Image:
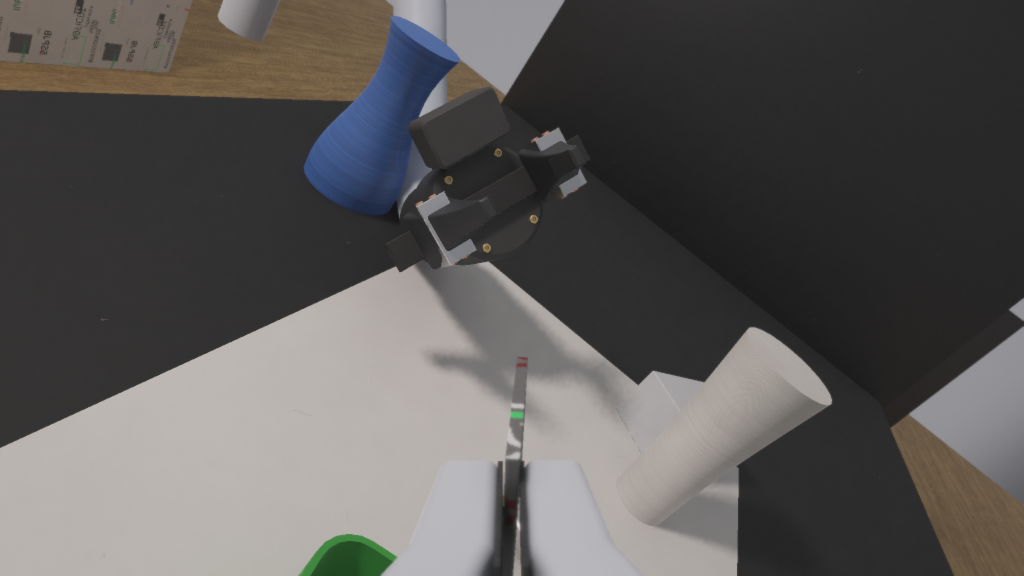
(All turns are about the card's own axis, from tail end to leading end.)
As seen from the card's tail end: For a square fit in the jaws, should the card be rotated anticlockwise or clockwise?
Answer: anticlockwise
